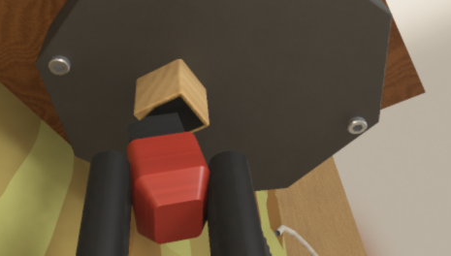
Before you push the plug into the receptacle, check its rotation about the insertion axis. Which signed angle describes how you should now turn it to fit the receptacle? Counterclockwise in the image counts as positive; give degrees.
+33°

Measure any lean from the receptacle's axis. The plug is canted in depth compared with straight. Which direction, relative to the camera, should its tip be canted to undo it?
Toward the camera

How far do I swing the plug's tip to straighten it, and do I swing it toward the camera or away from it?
9°, toward the camera

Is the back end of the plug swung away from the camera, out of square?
No

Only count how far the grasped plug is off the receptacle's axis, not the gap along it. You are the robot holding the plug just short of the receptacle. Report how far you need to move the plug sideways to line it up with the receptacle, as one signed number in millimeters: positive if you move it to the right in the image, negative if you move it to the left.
+5 mm

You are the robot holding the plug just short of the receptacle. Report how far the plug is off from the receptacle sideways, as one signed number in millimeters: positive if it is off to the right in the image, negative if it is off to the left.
-5 mm

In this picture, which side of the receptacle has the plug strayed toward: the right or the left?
It has strayed toward the left.

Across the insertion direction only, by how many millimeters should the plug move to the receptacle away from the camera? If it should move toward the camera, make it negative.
-1 mm

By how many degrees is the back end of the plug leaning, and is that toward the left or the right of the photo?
12°, toward the right.
